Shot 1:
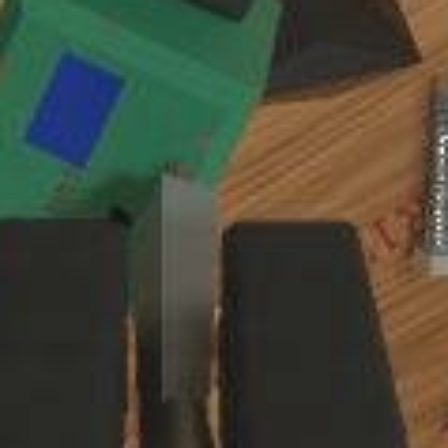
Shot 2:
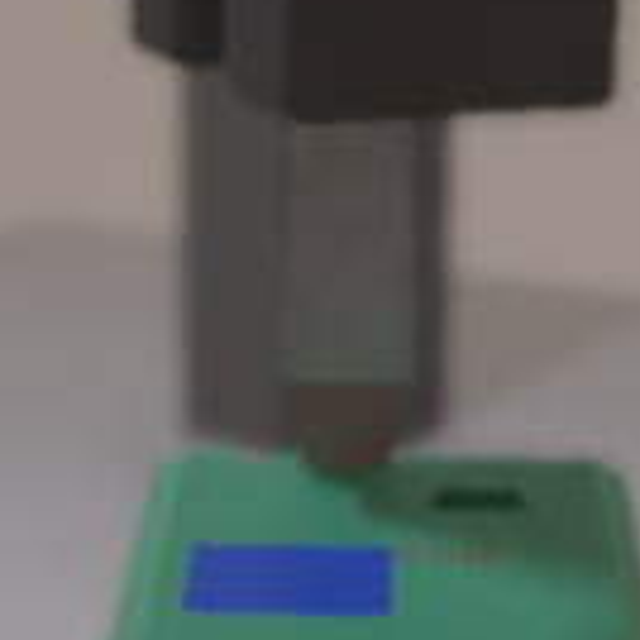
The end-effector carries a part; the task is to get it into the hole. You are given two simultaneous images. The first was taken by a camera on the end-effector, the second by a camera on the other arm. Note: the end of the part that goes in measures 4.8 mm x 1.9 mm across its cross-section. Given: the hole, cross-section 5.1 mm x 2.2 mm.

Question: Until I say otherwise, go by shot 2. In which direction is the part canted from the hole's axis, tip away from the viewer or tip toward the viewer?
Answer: toward
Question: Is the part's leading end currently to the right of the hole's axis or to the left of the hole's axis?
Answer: left
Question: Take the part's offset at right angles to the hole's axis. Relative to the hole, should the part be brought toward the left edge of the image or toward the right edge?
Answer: It should be brought toward the right edge.
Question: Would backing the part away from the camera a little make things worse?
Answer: Yes
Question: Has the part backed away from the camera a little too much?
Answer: Yes
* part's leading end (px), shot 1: (175, 187)
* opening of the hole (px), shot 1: (112, 232)
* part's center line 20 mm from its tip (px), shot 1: (174, 311)
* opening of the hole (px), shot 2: (477, 498)
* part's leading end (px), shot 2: (345, 460)
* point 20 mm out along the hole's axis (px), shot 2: (492, 114)
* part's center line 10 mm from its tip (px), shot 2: (348, 272)
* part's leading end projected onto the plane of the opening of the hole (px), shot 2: (345, 466)
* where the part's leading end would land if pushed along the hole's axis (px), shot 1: (176, 186)
